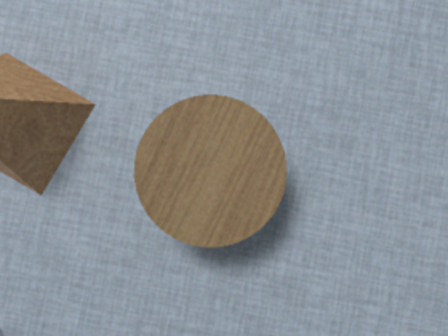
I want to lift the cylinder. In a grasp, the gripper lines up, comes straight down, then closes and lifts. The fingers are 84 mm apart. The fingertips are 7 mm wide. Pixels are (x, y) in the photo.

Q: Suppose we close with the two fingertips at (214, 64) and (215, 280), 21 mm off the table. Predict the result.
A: It's held firmly, and lifts cleanly.
